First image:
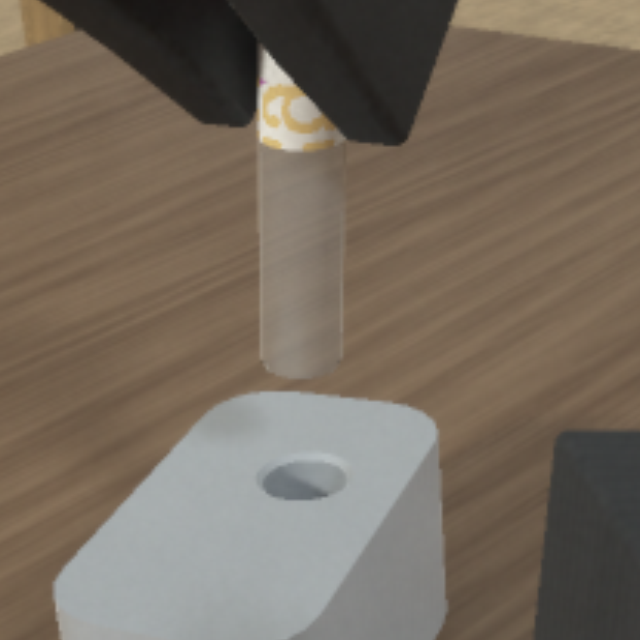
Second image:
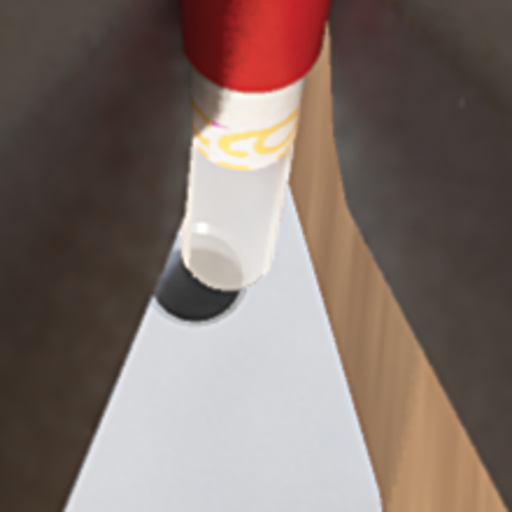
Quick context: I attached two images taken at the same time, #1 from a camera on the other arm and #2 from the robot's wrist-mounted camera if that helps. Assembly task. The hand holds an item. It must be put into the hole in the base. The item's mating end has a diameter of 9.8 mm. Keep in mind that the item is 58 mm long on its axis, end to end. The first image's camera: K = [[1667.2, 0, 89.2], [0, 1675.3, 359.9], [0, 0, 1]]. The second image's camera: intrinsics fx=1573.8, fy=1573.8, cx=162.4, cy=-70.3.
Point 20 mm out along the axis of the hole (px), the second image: x=184, y=204
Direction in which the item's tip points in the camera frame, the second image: [-0.01, 0.57, 0.82]
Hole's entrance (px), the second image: x=195, y=274
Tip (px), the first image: x=300, y=362
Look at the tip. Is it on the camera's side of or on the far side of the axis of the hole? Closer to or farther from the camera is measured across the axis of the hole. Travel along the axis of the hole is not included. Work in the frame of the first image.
Camera's side
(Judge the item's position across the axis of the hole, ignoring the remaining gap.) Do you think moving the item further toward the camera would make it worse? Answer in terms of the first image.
Yes
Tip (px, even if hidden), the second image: x=227, y=248
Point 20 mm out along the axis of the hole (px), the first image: x=292, y=333
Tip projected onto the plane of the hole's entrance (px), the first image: x=312, y=500
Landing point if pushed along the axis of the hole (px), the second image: x=234, y=312
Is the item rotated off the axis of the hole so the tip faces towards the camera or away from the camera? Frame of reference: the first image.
Away
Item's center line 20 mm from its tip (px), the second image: x=237, y=161
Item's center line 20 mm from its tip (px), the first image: x=301, y=206
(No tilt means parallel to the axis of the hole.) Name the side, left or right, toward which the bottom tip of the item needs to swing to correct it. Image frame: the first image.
right
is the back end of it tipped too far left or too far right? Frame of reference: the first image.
right
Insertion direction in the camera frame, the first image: [0.13, 0.90, 0.42]
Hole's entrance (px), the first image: x=304, y=475
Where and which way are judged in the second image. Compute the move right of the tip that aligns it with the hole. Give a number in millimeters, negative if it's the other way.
-3.8
